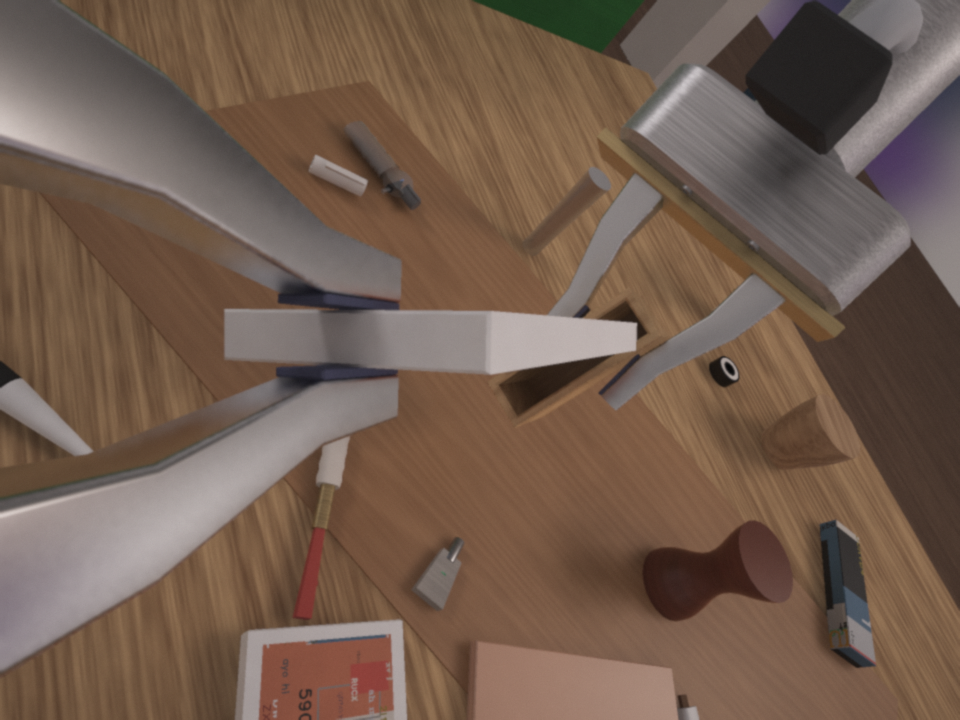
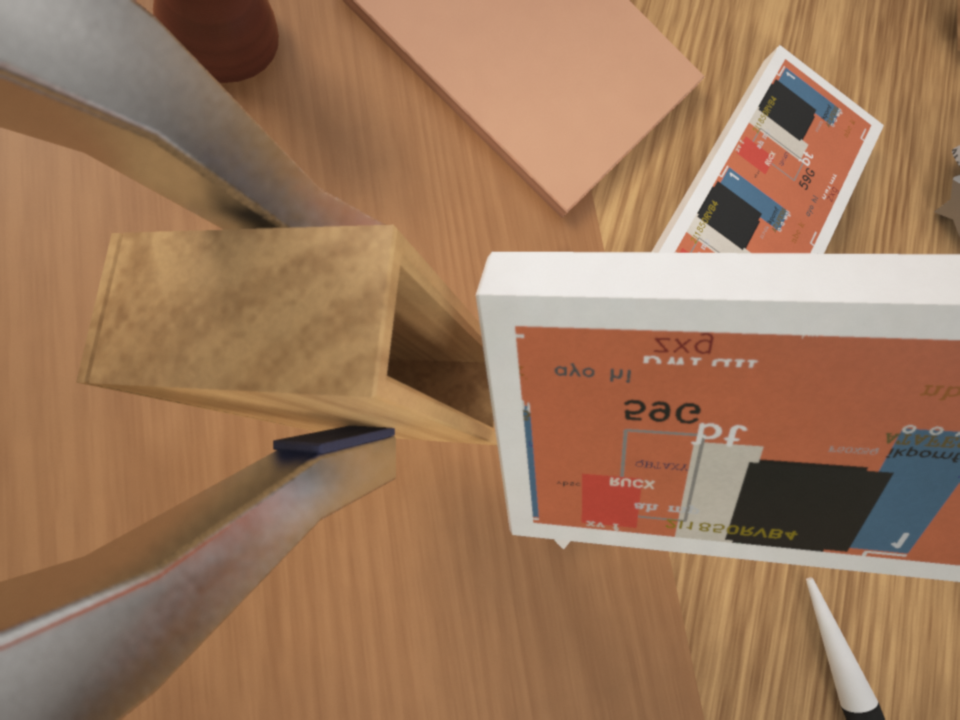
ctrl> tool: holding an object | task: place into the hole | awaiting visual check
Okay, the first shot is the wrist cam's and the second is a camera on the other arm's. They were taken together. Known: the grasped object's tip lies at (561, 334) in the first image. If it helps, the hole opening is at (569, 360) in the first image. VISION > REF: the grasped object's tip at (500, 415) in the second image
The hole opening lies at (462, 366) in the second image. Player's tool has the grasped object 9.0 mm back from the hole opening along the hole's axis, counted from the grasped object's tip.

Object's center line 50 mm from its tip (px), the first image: (516, 335)
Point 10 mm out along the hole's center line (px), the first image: (563, 360)
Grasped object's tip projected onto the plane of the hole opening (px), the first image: (566, 335)
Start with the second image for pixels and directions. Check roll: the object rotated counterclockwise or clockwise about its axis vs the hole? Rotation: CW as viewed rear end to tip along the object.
Clockwise
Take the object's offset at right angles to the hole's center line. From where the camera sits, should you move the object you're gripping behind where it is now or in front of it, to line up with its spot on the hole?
Behind
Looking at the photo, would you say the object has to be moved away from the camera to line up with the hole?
Yes
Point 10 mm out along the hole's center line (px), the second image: (515, 368)
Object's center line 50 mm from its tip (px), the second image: (820, 435)
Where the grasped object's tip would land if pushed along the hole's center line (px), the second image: (450, 412)
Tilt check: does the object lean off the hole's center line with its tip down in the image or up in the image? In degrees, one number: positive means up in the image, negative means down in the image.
1
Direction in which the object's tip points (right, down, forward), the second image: [-0.98, -0.04, 0.20]
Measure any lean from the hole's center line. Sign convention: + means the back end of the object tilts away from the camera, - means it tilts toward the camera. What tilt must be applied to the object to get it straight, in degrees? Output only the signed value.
-3
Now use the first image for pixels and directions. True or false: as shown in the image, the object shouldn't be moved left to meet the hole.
True
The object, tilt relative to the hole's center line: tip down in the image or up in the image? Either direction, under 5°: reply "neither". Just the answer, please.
neither
